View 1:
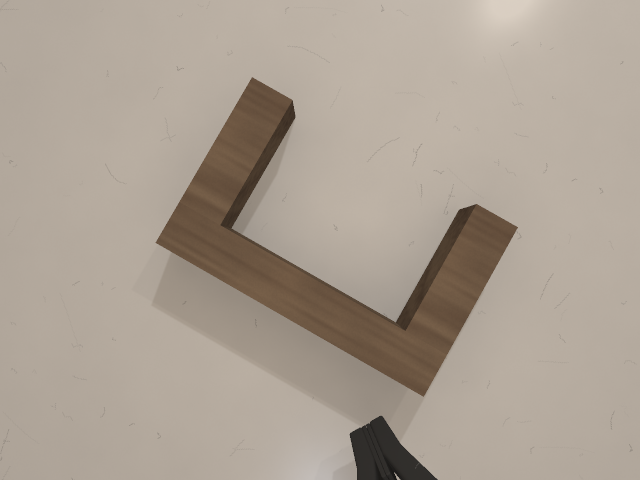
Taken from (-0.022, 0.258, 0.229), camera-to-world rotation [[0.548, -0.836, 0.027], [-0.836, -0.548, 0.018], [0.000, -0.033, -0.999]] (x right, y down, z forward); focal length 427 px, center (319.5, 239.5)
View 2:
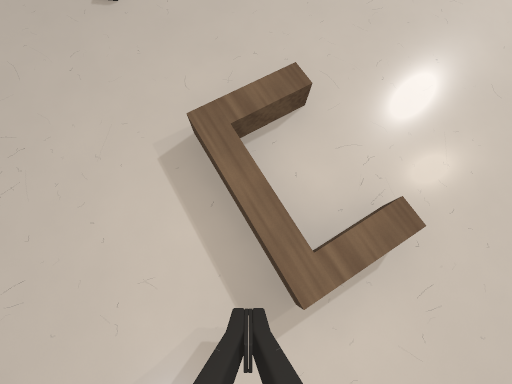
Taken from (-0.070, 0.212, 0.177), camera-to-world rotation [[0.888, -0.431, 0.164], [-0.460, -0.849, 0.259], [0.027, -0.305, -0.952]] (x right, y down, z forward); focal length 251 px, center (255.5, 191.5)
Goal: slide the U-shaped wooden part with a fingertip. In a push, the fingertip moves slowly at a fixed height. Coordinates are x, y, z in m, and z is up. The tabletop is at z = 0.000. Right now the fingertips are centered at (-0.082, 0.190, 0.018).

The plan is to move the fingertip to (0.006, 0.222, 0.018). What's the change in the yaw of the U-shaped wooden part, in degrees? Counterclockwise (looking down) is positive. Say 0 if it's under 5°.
36
